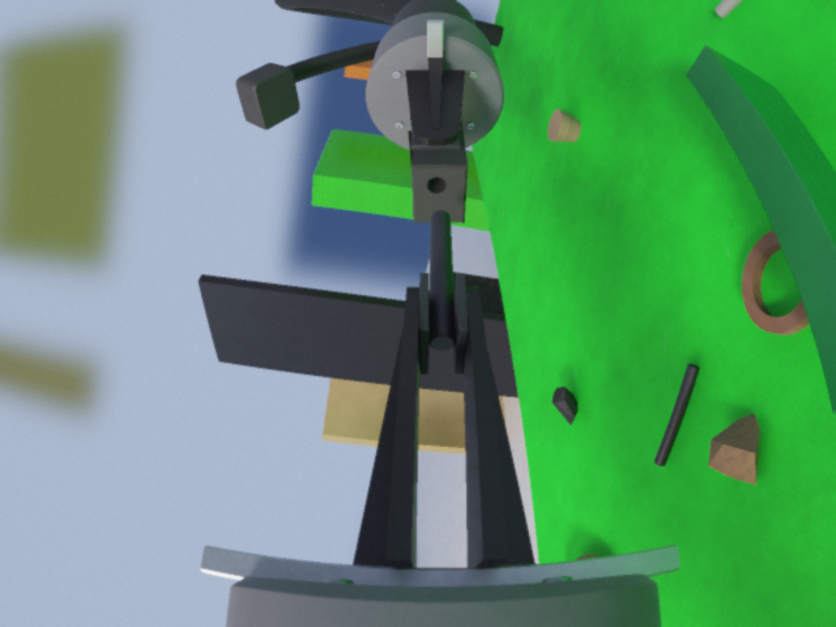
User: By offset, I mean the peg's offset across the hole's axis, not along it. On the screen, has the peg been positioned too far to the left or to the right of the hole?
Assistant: It has been positioned too far to the right.
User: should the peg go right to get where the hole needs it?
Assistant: no
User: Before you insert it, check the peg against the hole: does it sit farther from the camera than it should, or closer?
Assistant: Closer
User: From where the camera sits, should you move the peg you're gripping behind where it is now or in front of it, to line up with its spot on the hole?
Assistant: Behind
